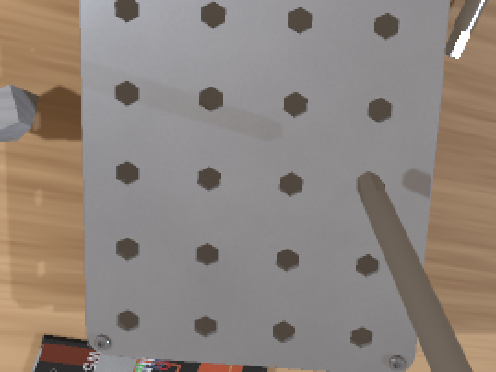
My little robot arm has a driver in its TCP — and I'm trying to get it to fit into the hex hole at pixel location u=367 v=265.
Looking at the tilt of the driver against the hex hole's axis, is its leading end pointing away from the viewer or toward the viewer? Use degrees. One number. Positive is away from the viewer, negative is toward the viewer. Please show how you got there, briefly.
Leading end at (367,181)
50 mm back along its center line: (421,303)
If it were straight, that would be at (371,289)
The difference has a component of 19.1 px away from the viewer
At about 4.32 px/mm, that's 19.1 / 4.32 = 4.4 mm
Its back end leans asin(4.4 / 50) = 5° that way, so its leading end points toward the viewer
Answer: -5

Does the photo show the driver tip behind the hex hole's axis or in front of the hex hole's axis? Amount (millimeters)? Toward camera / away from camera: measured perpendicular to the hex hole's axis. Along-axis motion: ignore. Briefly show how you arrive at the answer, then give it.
Leading end at (367,181), hex hole at (367,265)
Gap along the axis ≈ 14.4 mm
Pushed straight in, it lands at (366,159)
Its miss has a component of 105.9 px toward the viewer
Scale that way ≈ 3.1 px/mm
Offset = 105.9 / 3.1 = 34.2 mm
Answer: In front, 34.2 mm

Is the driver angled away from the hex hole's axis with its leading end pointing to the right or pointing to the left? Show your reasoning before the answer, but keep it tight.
Leading end at (367,181)
50 mm back along its center line: (421,303)
If it were straight, that would be at (371,289)
The difference has a component of 50.0 px to the right
At about 4.87 px/mm, that's 50.0 / 4.87 = 10.3 mm
Its back end leans asin(10.3 / 50) = 12° that way, so its leading end points to the left
Answer: Left
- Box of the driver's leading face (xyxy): [357, 172, 376, 191]
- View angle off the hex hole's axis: 32 degrees
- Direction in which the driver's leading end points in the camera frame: [-0.18, -0.30, 0.94]
